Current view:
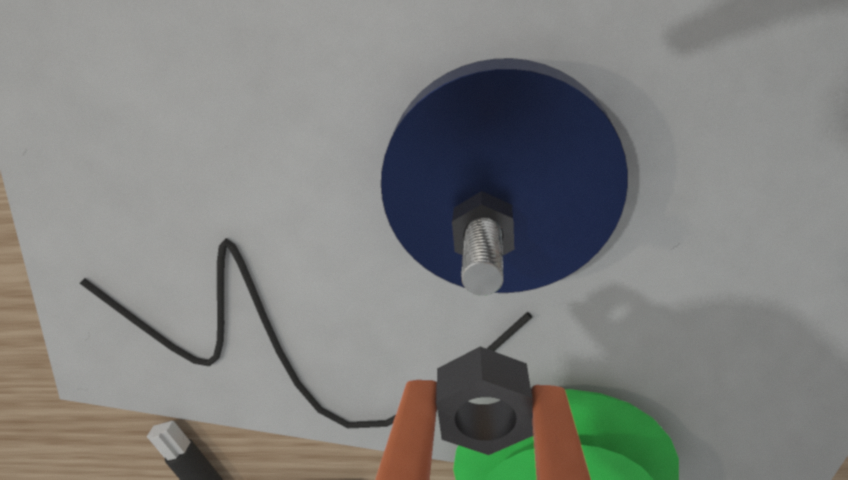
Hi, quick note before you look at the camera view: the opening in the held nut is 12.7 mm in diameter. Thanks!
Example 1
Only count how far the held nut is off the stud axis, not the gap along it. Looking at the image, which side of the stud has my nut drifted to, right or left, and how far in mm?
Right, 0.9 mm

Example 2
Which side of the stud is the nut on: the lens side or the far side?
the lens side

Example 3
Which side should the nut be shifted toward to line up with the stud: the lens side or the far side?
the far side

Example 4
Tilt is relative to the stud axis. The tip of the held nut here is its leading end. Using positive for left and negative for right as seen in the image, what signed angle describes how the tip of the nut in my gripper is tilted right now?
3°
